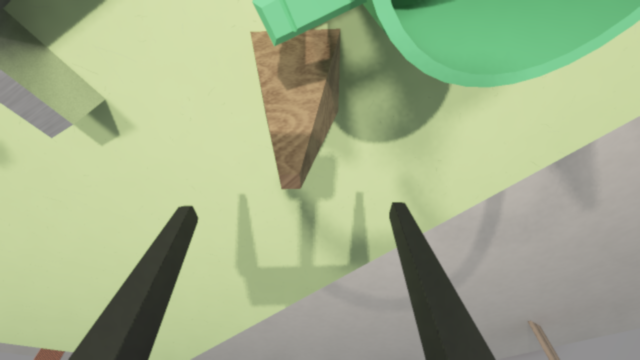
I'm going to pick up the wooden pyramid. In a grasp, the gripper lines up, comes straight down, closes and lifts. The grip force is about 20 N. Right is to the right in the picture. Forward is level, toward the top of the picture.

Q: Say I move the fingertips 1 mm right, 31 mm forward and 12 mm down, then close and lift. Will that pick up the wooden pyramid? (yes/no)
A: yes
